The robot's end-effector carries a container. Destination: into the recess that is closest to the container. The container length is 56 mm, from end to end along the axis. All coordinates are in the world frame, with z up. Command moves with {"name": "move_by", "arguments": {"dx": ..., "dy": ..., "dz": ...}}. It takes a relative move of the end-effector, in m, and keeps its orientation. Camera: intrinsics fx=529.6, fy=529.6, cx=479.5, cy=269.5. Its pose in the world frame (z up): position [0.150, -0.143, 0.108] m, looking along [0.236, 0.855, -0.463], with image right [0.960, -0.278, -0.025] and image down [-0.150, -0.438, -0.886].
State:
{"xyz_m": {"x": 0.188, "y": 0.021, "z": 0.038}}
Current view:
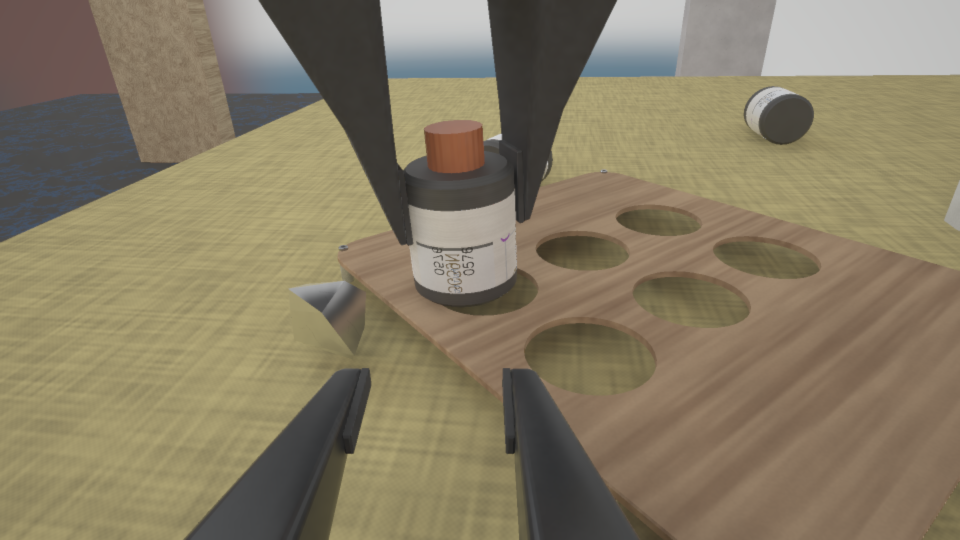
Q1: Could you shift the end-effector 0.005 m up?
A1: {"name": "move_by", "arguments": {"dx": 0.000, "dy": 0.000, "dz": 0.005}}
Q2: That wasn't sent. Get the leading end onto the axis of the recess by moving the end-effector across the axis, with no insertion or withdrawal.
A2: {"name": "move_by", "arguments": {"dx": 0.006, "dy": -0.004, "dz": 0.000}}
